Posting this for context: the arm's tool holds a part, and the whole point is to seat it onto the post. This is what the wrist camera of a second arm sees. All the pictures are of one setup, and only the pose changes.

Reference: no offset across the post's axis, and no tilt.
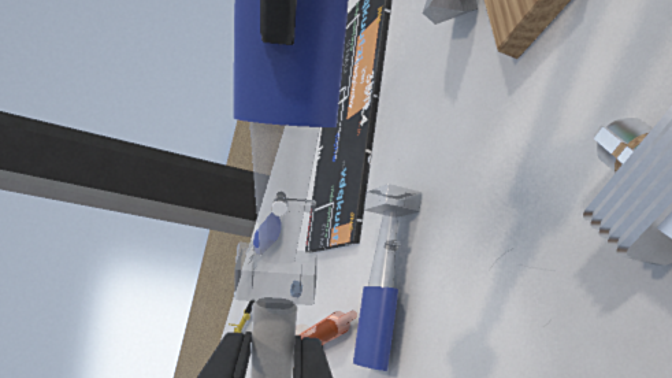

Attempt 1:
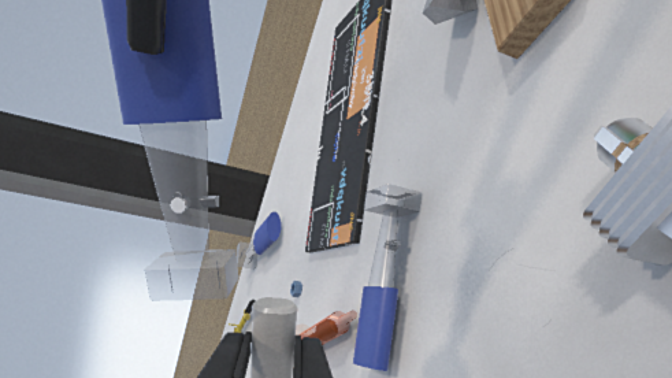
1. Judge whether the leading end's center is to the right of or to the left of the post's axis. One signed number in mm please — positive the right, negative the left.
-21.5

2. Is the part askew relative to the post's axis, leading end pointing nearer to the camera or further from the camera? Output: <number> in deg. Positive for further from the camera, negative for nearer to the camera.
-5

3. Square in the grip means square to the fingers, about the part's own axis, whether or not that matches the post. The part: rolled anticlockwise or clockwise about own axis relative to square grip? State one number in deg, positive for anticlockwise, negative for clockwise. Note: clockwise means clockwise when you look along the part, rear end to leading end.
-8

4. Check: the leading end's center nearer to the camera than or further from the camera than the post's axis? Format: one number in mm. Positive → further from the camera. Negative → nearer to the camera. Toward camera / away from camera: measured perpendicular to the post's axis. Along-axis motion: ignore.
+3.7
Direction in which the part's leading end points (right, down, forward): [0.05, 0.93, 0.37]

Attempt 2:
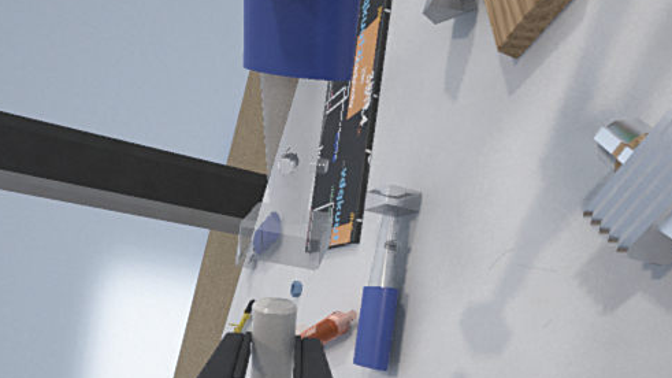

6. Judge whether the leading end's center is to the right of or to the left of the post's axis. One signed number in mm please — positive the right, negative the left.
+2.1

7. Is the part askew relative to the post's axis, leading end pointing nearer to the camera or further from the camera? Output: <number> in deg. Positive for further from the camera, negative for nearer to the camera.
+7

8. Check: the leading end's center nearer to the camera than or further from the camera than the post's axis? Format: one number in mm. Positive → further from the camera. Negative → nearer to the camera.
+1.3
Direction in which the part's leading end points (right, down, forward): [-0.08, 0.83, 0.55]

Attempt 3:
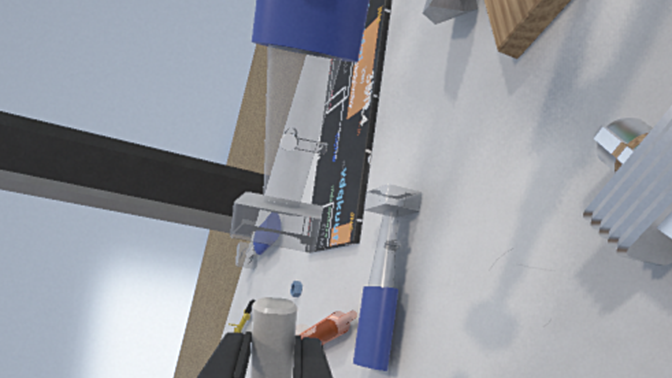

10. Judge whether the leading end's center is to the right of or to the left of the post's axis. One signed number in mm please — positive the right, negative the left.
-0.7

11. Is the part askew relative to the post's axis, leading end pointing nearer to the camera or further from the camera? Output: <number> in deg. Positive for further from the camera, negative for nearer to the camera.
-4

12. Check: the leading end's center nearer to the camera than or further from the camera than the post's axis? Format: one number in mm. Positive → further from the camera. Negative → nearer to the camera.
-2.1
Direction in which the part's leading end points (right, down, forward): [-0.17, 0.92, 0.36]

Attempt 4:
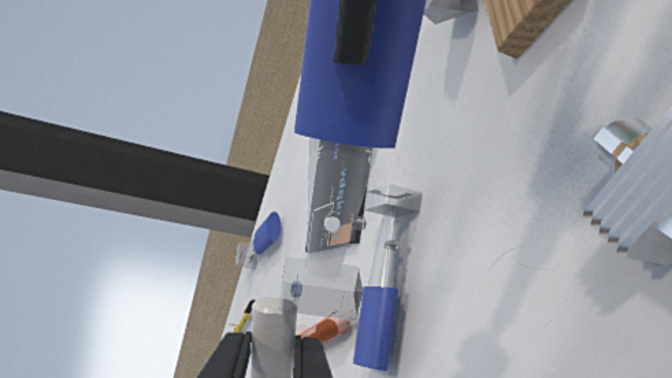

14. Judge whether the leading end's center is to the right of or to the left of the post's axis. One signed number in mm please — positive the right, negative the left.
+11.6

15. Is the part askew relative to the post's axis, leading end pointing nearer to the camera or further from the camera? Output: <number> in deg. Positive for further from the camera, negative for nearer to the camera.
+1

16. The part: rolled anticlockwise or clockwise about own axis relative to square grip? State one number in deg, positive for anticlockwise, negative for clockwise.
+1

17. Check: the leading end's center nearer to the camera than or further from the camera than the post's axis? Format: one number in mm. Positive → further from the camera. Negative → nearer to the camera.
-0.1
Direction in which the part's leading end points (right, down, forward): [-0.14, 0.88, 0.45]

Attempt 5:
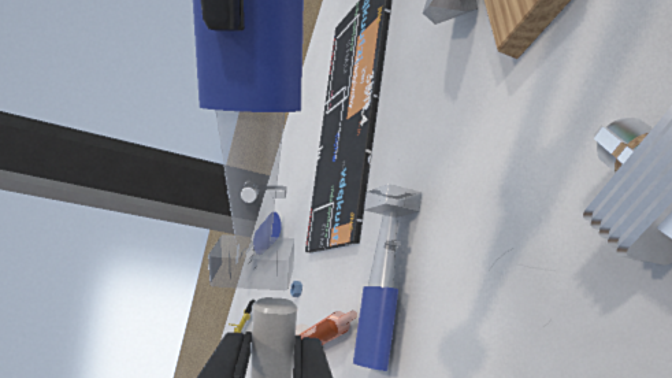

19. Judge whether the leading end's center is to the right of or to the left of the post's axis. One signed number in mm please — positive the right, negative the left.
-6.2

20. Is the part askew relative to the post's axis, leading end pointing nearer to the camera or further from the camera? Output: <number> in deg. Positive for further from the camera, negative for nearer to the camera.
+1

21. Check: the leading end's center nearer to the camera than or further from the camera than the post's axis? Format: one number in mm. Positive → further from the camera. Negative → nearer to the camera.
+3.7
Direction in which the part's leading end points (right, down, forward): [-0.03, 0.89, 0.45]
